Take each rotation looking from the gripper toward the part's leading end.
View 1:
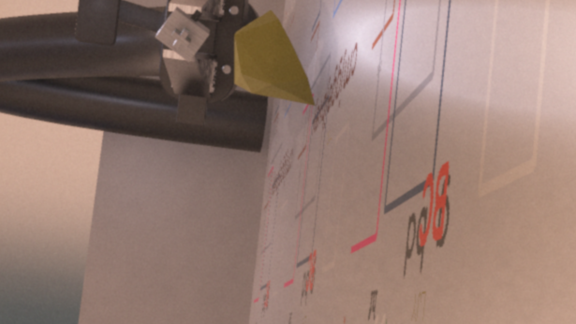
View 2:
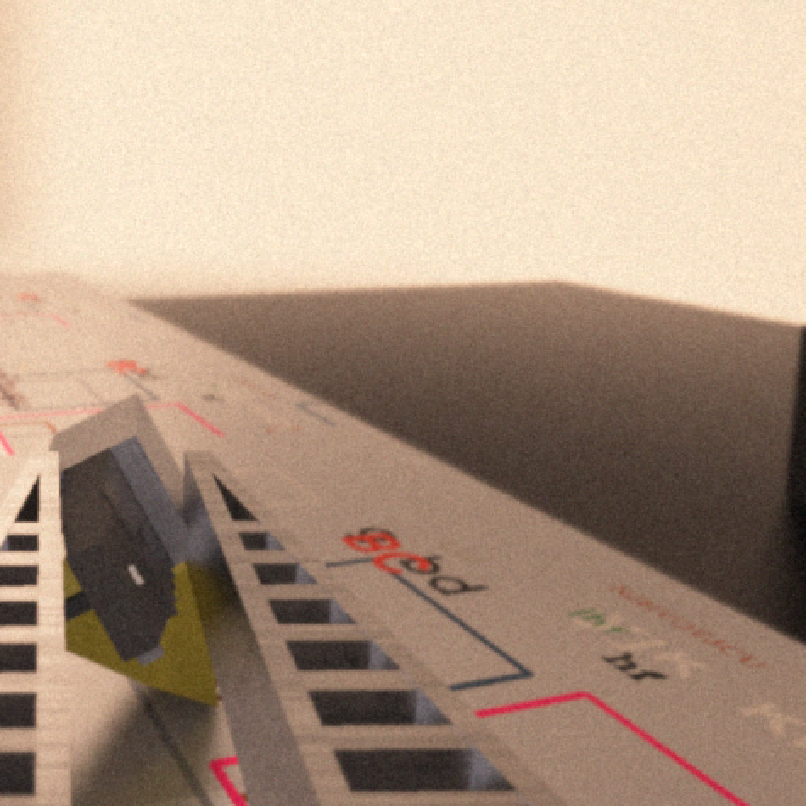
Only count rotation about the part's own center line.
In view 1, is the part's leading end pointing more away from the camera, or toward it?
toward
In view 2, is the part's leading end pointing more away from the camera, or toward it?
away
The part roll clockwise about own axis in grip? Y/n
no
